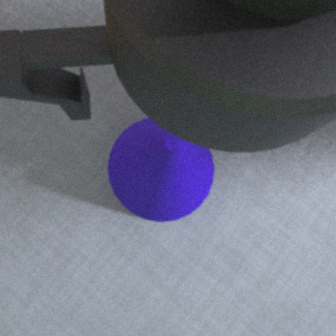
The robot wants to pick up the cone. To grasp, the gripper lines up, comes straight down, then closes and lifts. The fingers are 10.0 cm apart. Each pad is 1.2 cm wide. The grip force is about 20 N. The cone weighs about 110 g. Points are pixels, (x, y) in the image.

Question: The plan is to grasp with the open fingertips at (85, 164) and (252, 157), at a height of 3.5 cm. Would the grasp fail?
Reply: No
